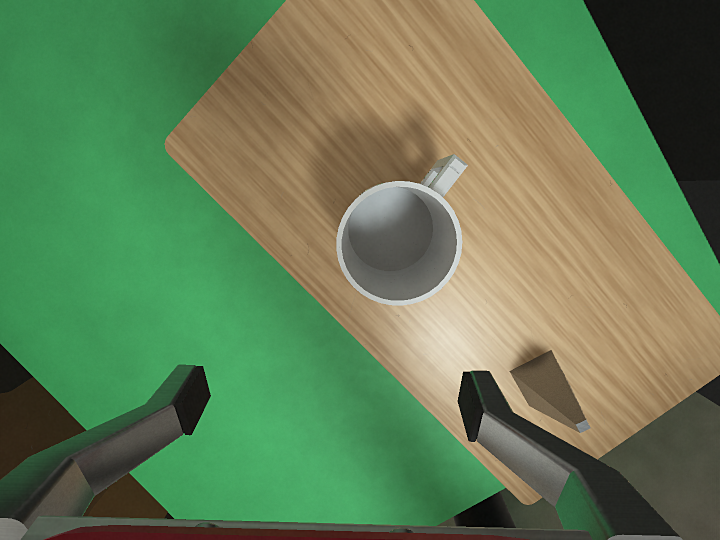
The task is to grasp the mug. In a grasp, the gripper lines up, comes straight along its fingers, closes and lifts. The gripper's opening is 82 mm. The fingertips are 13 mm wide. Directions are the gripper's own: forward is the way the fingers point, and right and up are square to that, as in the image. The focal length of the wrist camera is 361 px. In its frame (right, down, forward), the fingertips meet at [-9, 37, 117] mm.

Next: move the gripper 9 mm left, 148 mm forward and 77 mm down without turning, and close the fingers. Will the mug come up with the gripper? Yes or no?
No

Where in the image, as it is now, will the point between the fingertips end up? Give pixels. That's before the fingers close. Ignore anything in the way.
[341, 315]

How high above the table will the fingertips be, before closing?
62 mm

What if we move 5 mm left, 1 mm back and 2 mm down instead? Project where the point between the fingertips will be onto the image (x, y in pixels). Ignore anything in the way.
[316, 389]

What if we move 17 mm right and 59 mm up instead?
[396, 209]
